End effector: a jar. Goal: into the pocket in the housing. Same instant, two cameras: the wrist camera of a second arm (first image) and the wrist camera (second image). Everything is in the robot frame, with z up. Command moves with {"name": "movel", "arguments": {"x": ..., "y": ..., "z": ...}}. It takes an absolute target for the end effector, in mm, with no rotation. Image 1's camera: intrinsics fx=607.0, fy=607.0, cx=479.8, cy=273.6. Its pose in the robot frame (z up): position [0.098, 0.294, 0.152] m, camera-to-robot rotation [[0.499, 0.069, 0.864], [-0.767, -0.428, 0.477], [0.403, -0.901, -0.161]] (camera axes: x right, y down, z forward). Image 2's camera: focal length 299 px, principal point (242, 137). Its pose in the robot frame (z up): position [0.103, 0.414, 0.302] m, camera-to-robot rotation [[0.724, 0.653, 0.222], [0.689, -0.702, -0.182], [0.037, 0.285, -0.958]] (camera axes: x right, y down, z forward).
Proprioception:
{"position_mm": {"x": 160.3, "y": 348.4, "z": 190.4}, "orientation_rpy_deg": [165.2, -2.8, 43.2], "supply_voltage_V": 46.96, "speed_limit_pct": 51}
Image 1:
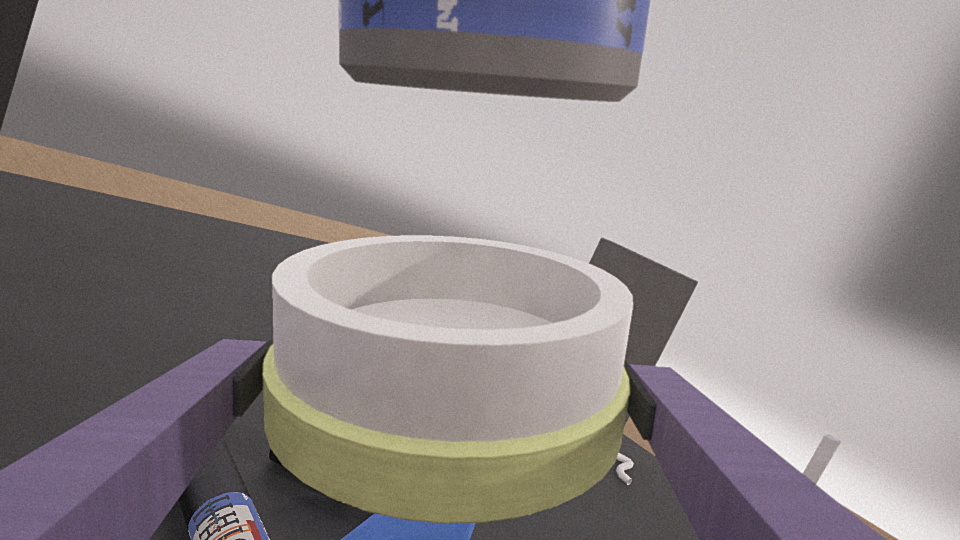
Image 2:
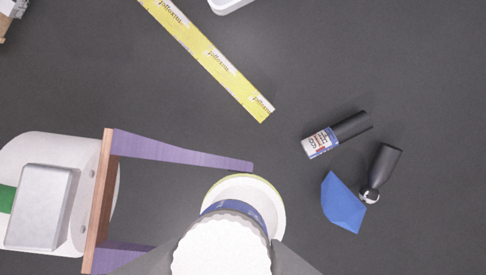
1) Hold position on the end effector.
{"name": "movel", "arguments": {"x": 160.3, "y": 348.4, "z": 190.4}}

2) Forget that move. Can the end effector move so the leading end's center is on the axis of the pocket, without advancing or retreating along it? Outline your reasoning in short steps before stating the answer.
Now at {"x": 160.3, "y": 348.4, "z": 190.4}
Move by {"x": 3.2, "y": 5.3, "z": -0.3}
x: 160.3 + 3.2 = 163.5
y: 348.4 + 5.3 = 353.7
z: 190.4 - 0.3 = 190.1
Answer: {"name": "movel", "arguments": {"x": 163.5, "y": 353.7, "z": 190.1}}
